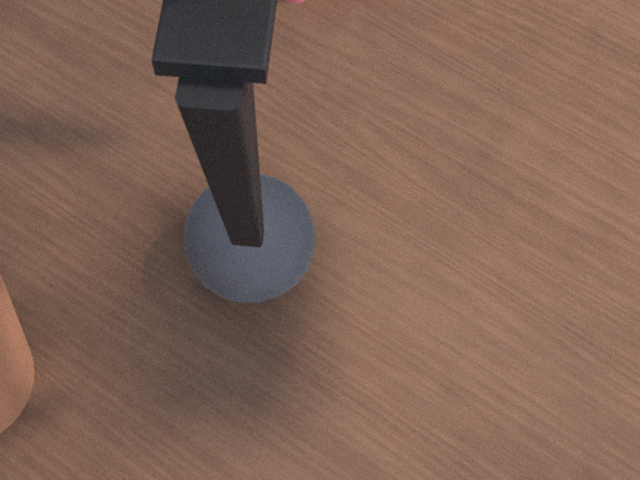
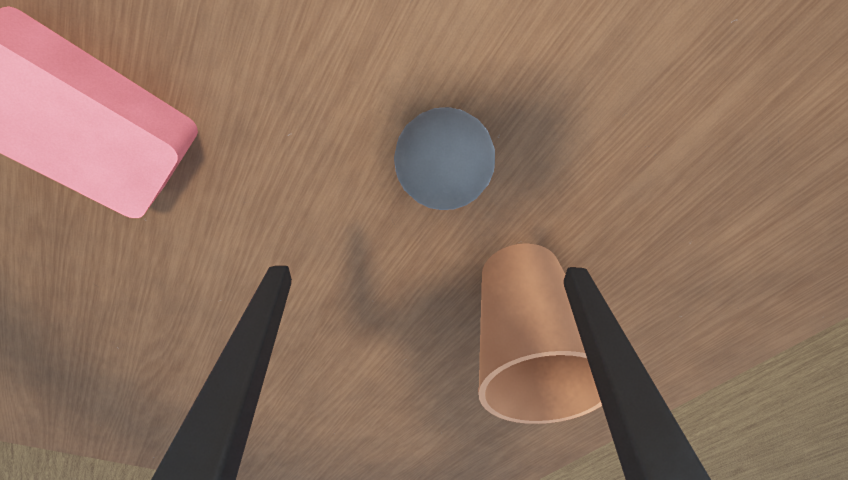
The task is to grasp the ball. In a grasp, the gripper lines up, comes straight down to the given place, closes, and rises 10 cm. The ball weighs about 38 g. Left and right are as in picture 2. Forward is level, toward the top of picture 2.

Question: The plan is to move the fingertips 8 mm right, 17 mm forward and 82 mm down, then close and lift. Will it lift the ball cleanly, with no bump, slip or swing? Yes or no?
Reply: No

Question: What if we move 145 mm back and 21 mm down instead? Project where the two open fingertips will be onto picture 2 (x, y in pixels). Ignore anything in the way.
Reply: (347, 420) and (504, 420)

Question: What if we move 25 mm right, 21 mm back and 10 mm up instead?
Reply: (369, 335) and (631, 335)
